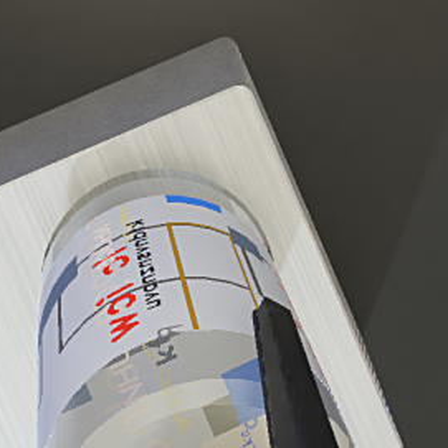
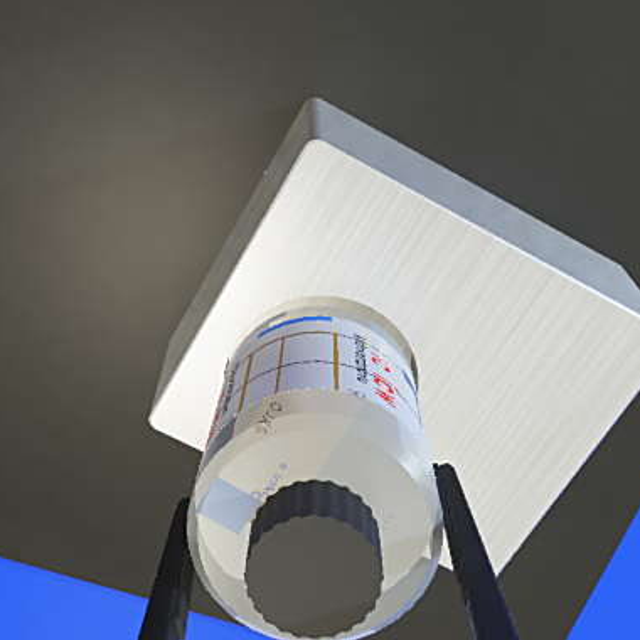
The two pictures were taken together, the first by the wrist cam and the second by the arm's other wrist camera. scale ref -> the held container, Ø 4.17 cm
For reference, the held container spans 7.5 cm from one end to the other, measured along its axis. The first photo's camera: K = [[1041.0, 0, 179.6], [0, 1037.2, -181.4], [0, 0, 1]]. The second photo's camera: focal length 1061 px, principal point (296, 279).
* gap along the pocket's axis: 2 mm
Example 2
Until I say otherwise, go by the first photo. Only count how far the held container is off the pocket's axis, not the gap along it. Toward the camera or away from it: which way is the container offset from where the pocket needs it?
Toward
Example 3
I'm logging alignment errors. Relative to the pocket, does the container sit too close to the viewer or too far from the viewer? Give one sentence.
It sits too close to the viewer.
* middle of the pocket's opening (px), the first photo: (158, 285)
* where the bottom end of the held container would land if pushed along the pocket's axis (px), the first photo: (155, 279)
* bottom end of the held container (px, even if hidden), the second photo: (318, 395)
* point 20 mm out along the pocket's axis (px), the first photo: (158, 342)
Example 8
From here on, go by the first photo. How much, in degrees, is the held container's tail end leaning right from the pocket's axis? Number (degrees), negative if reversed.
6
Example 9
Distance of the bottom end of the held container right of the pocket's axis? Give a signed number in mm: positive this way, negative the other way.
-1
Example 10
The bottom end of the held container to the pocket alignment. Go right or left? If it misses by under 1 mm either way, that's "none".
none
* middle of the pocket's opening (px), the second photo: (321, 385)
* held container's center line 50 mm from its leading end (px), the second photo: (315, 501)
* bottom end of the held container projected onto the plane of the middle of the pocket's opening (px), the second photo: (318, 389)
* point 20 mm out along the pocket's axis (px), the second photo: (322, 431)
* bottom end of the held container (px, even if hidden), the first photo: (155, 285)
